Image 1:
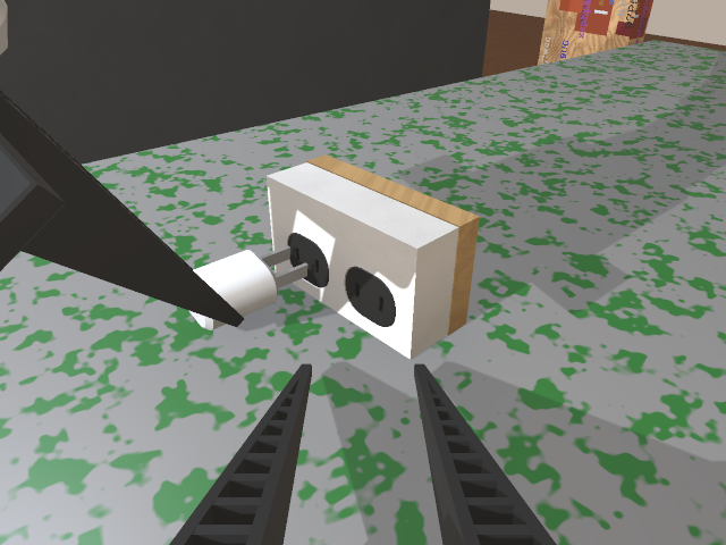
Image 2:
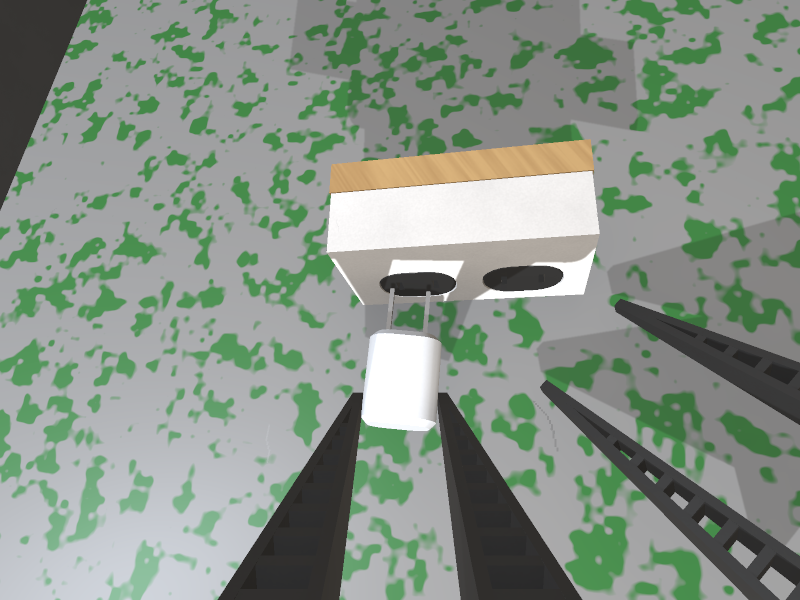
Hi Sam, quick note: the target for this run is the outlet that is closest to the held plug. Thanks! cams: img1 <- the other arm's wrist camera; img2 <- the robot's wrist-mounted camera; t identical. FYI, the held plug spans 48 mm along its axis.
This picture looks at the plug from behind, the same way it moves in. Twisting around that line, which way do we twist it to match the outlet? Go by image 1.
Counterclockwise.

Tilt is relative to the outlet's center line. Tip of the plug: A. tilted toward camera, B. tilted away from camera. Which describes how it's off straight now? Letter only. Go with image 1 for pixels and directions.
A

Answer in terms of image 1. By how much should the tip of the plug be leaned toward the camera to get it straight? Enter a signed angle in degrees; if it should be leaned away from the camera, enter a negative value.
-4°

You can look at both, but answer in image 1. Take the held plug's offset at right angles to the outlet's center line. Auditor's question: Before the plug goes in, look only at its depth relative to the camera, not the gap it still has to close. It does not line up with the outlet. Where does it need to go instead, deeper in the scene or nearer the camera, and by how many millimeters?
Nearer the camera, 2.2 mm

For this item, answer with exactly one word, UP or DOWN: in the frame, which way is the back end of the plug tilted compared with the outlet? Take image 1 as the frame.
UP

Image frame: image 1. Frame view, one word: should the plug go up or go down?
down

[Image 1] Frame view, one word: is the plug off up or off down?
up
